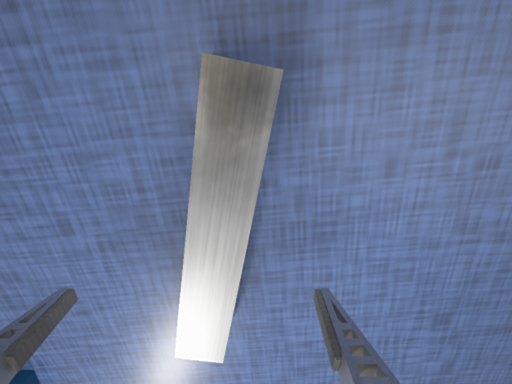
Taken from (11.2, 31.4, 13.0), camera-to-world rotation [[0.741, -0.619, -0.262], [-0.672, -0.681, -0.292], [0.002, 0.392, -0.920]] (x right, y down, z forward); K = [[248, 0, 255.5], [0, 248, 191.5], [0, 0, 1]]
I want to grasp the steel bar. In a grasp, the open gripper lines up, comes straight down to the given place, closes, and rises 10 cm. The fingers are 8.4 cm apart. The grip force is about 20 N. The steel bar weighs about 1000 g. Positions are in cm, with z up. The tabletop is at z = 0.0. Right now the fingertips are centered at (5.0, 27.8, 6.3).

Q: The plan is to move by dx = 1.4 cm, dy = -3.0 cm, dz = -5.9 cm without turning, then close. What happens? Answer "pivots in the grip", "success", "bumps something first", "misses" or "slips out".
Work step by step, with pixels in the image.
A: Open fingertips: (201, 233) and (342, 233)
Their height above the table: 0.4 cm
Way in: a finger hits the steel bar at (191, 257).
Answer: bumps something first

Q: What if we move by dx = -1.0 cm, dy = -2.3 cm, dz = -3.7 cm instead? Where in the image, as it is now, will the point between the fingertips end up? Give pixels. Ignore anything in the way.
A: (230, 274)

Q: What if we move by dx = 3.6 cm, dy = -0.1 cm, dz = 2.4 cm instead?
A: (282, 295)

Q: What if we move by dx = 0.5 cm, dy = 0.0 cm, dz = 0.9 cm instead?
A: (199, 307)
